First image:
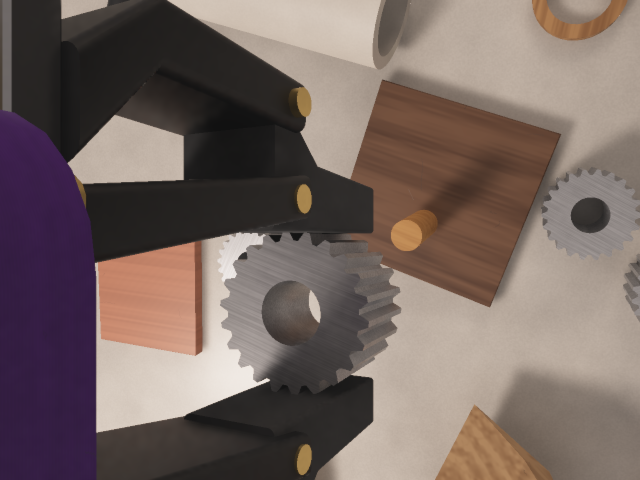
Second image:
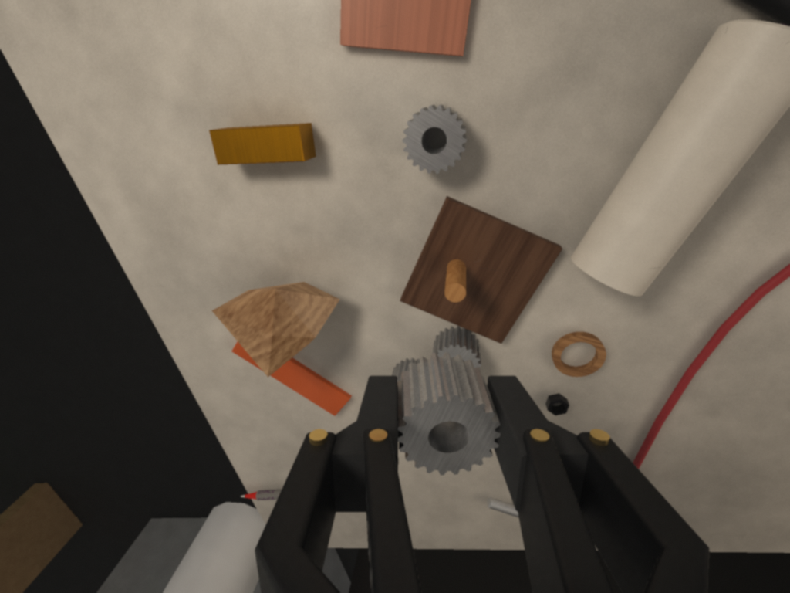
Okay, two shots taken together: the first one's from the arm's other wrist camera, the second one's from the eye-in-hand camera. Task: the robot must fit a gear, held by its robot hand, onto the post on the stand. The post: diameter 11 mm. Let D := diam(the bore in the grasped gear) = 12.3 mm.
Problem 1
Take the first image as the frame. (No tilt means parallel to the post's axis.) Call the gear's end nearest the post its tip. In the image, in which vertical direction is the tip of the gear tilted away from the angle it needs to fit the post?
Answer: Down
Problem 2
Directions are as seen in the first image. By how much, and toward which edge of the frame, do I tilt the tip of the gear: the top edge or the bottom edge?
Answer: 9° toward the top edge
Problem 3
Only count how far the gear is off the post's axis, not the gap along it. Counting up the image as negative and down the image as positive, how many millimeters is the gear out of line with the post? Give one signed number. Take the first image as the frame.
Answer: +3.4 mm
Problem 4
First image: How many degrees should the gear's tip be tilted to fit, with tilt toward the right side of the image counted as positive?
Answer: -3°
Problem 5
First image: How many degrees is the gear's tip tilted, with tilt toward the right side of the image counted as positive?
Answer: 3°
